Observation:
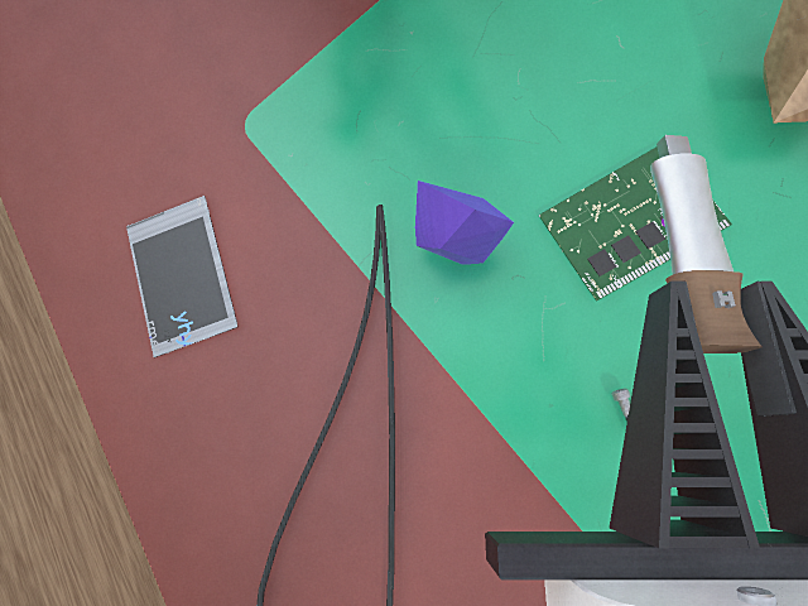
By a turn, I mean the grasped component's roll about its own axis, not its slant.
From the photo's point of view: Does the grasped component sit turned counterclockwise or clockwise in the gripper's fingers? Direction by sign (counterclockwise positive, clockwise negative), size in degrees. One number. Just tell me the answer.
-6.5
